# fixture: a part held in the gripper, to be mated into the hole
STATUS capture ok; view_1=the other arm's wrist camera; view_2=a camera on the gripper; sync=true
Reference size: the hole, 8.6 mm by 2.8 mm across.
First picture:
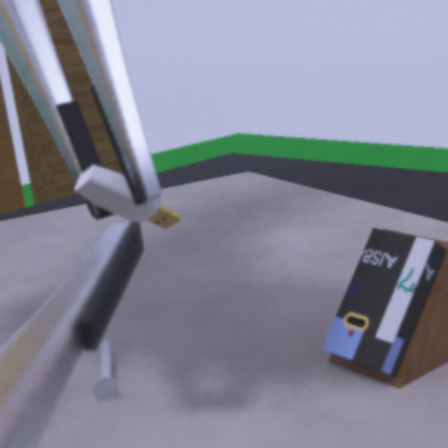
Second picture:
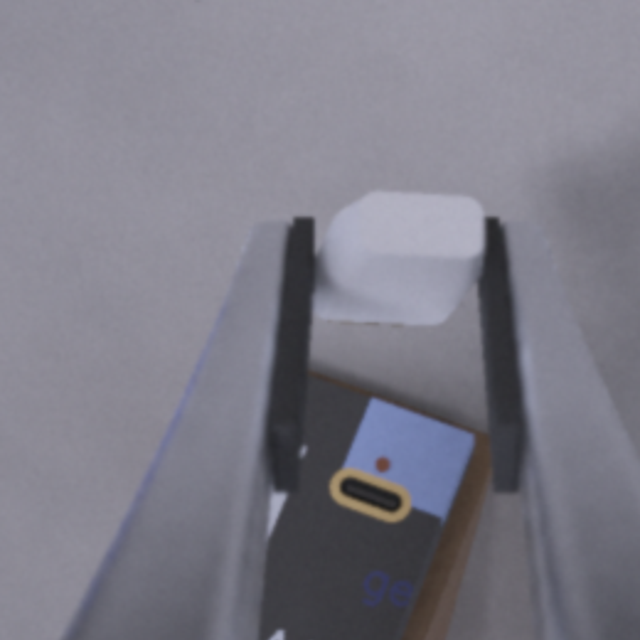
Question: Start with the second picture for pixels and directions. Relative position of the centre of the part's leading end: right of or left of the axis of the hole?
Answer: right

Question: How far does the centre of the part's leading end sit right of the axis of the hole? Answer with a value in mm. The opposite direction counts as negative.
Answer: 5

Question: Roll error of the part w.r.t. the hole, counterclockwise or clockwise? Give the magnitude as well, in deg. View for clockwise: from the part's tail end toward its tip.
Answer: counterclockwise, 21.7°

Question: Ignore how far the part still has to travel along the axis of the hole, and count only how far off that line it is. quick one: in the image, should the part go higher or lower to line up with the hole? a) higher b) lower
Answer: a

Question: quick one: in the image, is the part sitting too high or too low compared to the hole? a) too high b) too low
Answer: b

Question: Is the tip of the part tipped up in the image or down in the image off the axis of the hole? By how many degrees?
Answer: up, 4.9°

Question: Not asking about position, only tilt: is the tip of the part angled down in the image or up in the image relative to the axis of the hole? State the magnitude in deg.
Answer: up, 4.9°

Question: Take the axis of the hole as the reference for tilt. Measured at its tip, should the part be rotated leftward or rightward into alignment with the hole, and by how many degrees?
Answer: Rightward, 13.3°

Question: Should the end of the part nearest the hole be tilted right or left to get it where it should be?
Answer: right

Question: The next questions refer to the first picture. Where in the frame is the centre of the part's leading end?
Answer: (173,222)

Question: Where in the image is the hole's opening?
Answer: (356,321)

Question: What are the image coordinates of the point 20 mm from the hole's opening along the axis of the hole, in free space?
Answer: (317,300)

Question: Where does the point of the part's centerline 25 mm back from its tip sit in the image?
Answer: (85,178)

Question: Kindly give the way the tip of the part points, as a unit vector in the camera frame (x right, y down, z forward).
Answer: [0.74, 0.40, 0.55]

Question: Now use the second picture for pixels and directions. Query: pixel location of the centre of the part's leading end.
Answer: (366,311)

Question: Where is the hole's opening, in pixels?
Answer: (370,494)

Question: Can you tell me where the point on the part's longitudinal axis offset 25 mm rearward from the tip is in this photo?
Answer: (421,225)

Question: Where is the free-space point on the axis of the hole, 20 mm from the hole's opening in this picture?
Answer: (359,453)

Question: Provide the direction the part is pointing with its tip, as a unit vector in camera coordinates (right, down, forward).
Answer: [-0.19, 0.25, 0.95]

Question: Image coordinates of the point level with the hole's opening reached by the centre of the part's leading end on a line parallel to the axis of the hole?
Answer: (406,513)

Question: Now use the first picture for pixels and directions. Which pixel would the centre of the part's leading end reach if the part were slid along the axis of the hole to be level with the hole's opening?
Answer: (345,316)
